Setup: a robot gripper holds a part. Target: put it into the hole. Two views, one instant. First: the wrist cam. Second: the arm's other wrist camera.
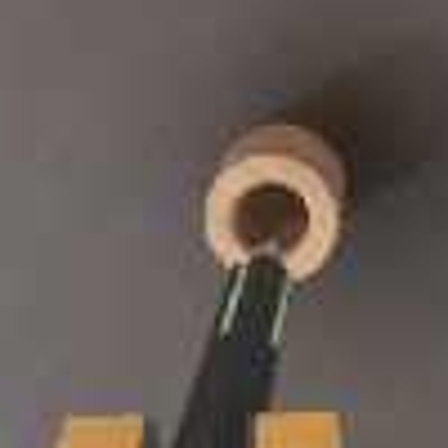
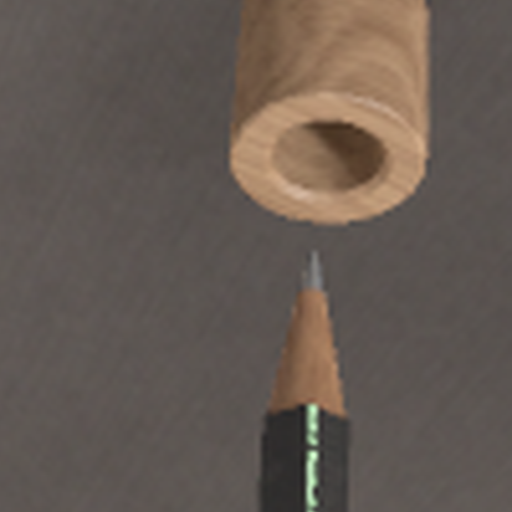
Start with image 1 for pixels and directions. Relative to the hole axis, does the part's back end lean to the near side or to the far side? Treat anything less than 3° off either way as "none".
none
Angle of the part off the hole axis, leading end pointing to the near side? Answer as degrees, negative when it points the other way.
0
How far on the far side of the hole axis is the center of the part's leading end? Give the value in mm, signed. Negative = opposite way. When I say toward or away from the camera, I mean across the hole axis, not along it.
0
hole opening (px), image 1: [271, 220]
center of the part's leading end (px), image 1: [273, 242]
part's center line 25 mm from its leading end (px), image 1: [259, 292]
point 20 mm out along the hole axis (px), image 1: [261, 256]
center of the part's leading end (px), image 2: [312, 256]
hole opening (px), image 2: [327, 162]
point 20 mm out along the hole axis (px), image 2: [321, 308]
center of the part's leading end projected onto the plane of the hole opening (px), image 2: [316, 163]
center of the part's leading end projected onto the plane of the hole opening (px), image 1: [279, 220]
